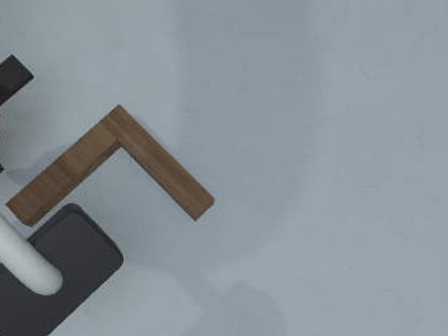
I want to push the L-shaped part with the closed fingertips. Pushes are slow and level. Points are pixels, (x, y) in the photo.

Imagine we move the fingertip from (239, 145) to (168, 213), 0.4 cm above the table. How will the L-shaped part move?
It slides, and turns clockwise by about 25° (seen from above).
